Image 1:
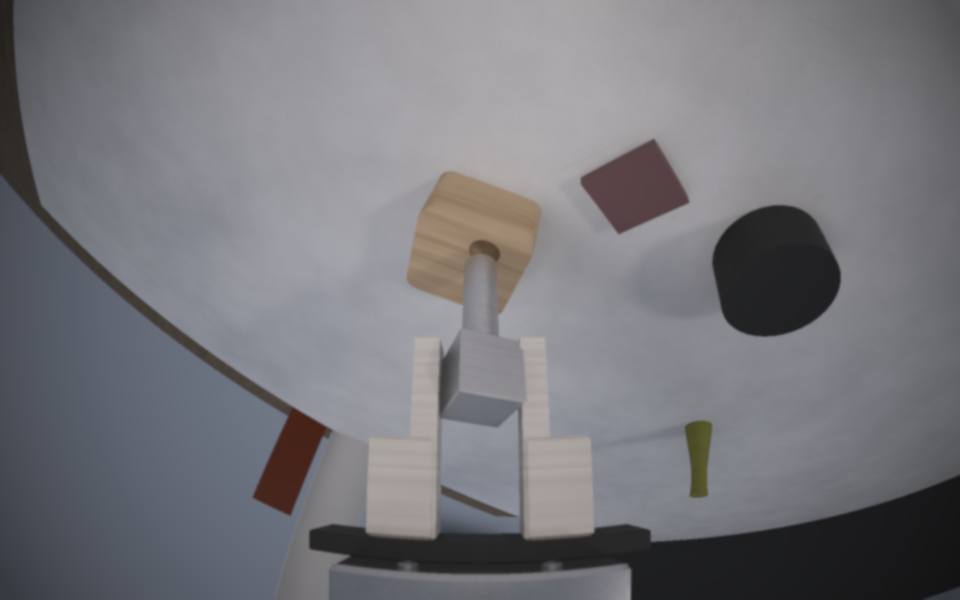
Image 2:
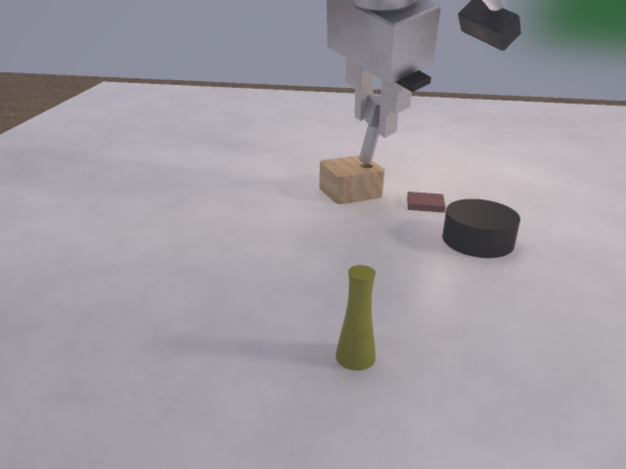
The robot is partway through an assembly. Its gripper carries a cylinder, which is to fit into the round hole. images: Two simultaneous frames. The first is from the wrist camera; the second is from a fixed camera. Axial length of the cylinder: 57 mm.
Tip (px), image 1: [480, 265]
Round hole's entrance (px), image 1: [484, 252]
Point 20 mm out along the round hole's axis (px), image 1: [471, 292]
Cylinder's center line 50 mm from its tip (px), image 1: [480, 390]
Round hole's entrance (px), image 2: [366, 165]
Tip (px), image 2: [365, 160]
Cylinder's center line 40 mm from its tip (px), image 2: [376, 118]
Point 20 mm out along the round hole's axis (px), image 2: [367, 143]
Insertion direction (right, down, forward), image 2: [-0.02, 0.88, 0.47]
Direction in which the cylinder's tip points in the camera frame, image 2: [-0.19, 0.78, 0.59]
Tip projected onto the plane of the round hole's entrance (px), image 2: [364, 166]
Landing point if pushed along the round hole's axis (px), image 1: [483, 255]
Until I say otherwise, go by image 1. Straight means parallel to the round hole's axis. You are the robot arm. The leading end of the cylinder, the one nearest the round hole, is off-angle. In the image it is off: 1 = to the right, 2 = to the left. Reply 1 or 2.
2
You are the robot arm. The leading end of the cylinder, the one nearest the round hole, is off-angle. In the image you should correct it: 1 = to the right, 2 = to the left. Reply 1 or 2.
1
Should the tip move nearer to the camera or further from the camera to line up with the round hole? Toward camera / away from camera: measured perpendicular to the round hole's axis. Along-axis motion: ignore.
Nearer
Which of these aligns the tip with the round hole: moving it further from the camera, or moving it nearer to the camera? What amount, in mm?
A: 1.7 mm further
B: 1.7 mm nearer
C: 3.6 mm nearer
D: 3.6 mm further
B
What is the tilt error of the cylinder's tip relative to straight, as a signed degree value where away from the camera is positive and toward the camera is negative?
+5°
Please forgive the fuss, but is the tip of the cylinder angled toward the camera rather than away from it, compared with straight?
No
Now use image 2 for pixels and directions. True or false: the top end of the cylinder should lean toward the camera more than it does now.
False
